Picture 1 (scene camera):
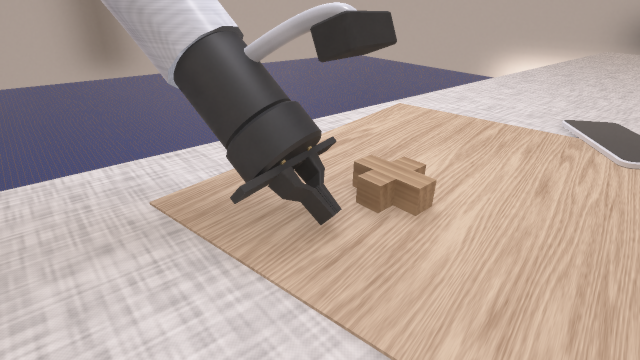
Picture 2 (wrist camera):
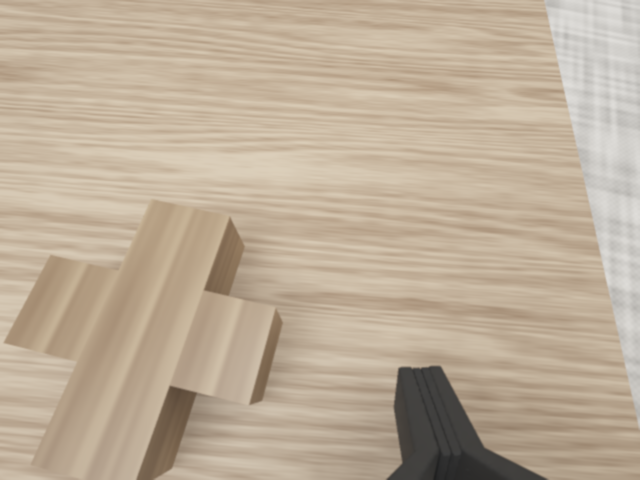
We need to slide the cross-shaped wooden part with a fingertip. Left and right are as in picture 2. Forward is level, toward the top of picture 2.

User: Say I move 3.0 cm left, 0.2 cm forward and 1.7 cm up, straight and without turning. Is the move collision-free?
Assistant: Yes.
